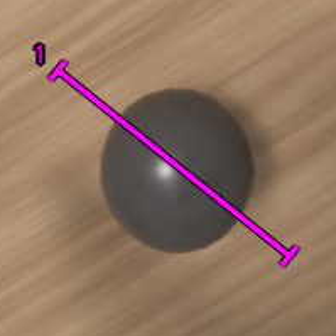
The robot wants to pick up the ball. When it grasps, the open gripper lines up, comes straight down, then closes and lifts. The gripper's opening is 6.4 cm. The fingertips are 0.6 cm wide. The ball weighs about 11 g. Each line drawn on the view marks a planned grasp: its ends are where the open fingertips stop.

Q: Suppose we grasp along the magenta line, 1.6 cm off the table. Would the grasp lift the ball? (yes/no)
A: yes
